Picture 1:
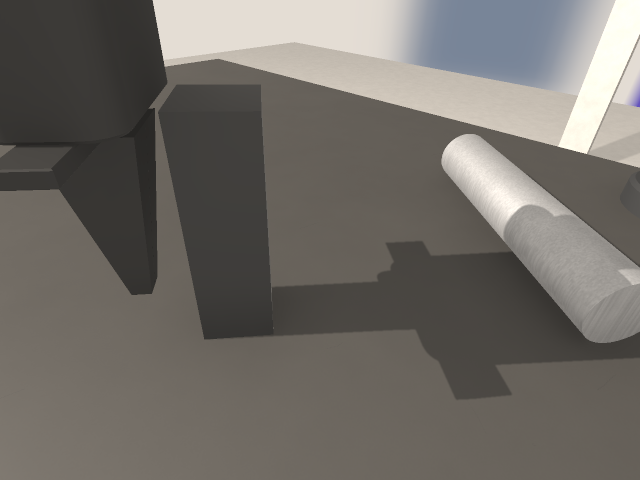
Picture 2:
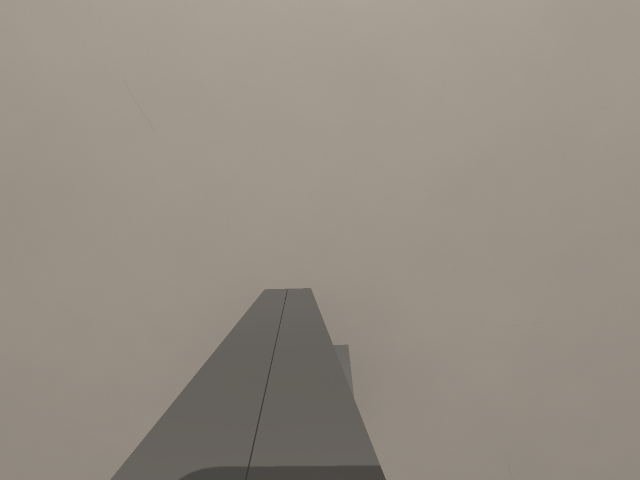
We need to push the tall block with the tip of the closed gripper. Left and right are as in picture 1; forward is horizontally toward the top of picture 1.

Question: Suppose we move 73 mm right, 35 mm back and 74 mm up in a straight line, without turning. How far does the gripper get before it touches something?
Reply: About 18 mm
